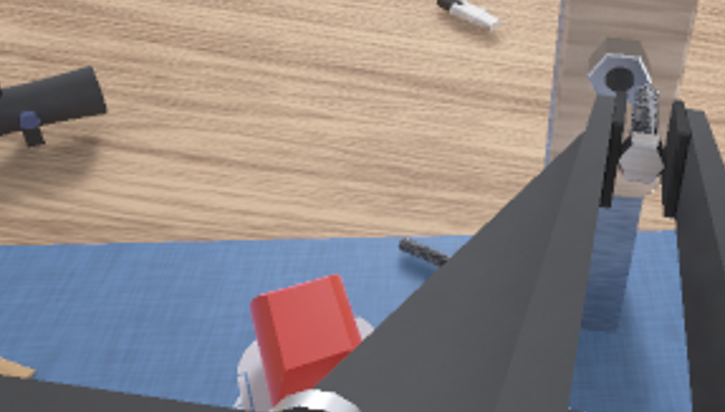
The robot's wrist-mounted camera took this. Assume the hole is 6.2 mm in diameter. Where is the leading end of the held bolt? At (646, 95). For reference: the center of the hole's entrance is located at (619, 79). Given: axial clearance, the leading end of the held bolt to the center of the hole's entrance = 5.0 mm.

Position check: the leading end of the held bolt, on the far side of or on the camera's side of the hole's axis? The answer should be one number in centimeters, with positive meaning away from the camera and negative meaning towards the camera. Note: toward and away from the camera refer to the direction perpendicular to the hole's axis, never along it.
0.06
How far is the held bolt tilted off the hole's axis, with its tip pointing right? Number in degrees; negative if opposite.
3
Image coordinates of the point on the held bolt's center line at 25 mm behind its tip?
(641, 157)
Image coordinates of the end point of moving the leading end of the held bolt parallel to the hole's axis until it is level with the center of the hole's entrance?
(645, 81)
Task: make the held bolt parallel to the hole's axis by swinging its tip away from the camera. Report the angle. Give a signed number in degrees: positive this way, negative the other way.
-10
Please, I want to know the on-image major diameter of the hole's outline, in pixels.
30 px
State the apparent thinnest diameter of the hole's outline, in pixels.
25 px
